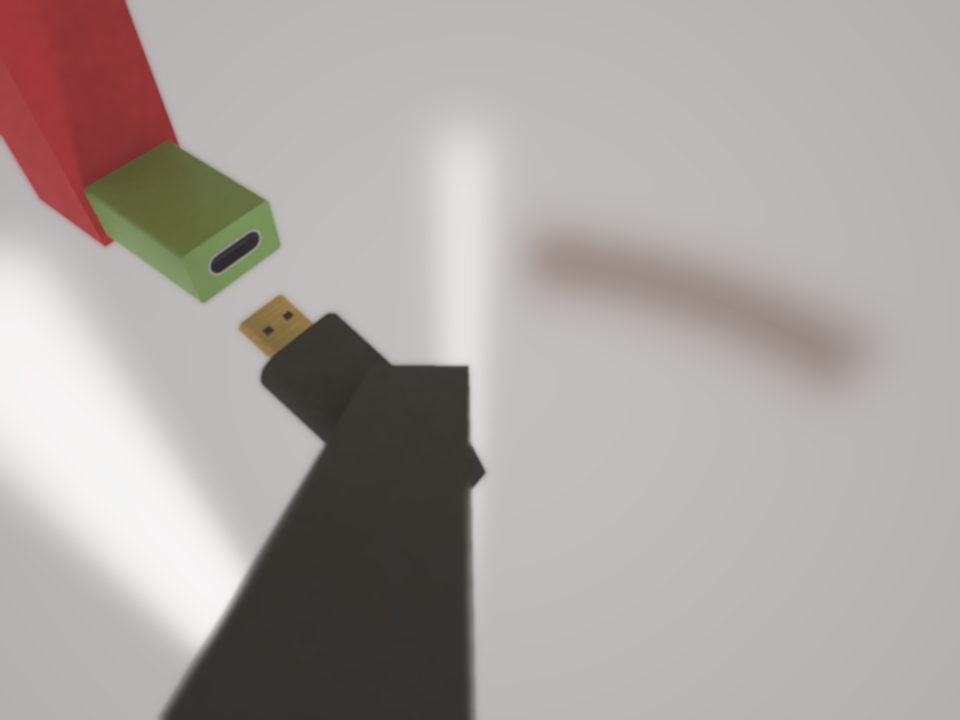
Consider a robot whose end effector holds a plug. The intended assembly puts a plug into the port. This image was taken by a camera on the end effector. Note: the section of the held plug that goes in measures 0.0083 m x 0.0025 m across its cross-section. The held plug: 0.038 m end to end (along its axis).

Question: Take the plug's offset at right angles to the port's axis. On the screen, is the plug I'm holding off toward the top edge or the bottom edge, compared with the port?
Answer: bottom

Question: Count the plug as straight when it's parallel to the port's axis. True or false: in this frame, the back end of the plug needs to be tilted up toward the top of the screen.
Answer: True

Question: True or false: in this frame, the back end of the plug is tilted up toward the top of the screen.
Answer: False

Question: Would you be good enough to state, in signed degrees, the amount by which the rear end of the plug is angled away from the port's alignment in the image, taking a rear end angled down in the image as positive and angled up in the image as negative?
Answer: +8.3°

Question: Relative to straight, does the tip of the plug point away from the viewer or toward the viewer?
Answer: toward

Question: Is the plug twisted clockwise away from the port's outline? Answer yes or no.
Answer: Yes

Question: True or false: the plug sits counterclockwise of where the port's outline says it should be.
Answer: False.
